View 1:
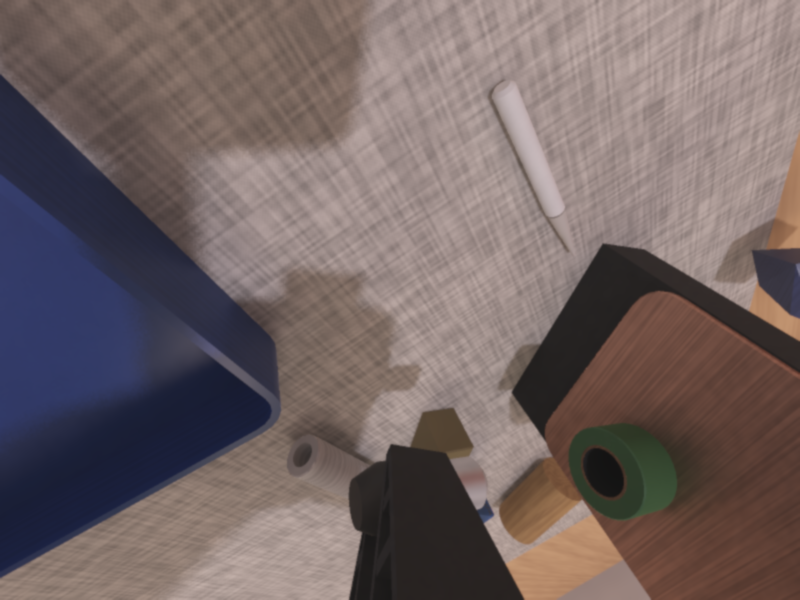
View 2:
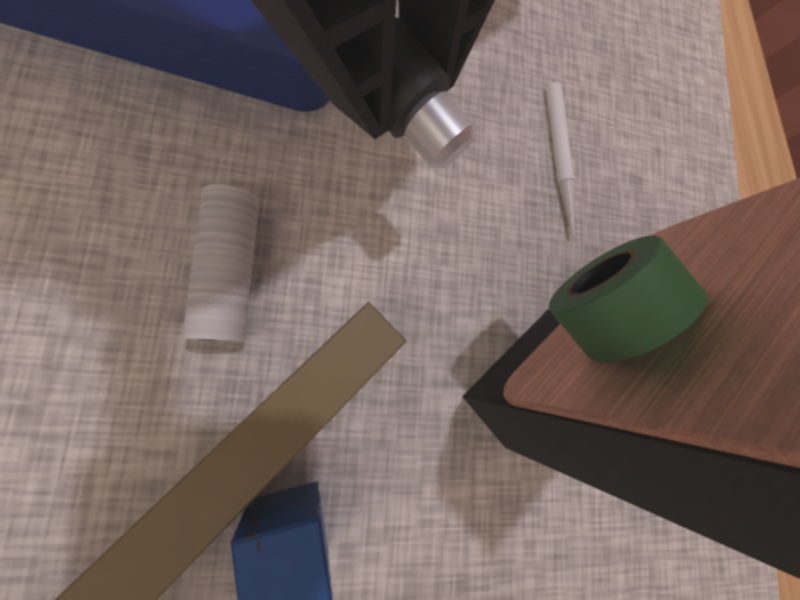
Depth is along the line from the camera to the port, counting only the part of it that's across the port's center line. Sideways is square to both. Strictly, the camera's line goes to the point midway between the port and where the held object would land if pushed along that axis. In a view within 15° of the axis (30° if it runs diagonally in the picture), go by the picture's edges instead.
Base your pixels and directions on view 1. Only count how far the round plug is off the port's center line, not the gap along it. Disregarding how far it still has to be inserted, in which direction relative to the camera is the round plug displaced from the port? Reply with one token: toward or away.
away
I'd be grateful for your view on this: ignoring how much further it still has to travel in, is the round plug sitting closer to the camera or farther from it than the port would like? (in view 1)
farther
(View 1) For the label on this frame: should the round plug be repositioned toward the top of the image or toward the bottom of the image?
Bottom
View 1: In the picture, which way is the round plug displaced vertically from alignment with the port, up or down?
Up
